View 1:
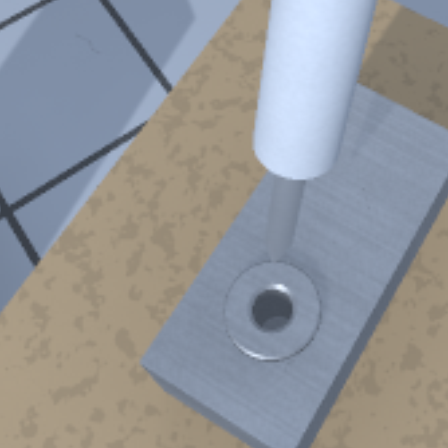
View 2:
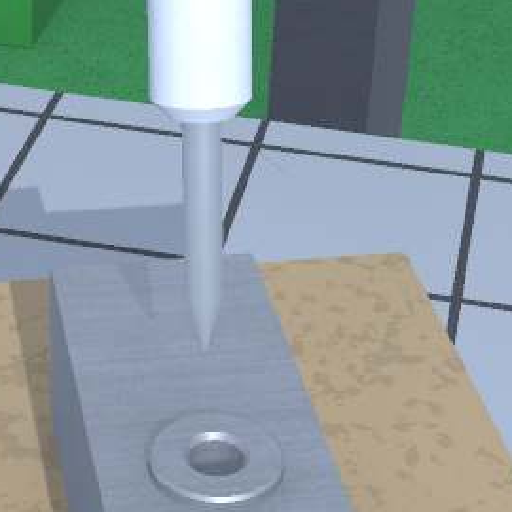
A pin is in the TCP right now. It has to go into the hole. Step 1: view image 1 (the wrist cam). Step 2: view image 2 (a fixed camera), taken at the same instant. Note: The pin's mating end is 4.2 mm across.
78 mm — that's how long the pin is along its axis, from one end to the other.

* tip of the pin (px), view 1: (274, 261)
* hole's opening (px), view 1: (272, 308)
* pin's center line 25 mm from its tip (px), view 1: (293, 159)
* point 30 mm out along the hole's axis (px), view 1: (259, 248)
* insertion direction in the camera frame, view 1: [-0.02, 0.50, 0.86]
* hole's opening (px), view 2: (216, 453)
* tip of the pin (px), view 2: (204, 348)
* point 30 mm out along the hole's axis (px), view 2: (229, 228)
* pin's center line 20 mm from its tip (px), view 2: (202, 173)
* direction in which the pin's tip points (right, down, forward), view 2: [0.02, 0.96, 0.28]
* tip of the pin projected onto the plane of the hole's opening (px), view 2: (200, 434)
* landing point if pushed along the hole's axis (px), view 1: (278, 284)

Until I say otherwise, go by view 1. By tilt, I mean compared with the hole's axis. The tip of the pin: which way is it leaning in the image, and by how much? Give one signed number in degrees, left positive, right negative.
10.9°

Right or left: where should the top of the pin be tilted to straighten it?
left

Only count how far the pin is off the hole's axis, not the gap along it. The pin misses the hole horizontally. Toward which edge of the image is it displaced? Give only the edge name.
right

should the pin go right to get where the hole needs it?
no

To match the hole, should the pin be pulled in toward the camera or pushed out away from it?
Pulled in

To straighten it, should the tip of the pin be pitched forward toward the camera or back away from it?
The tip should be pitched back away from the camera.

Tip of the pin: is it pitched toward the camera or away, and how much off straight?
Toward, 11.9°
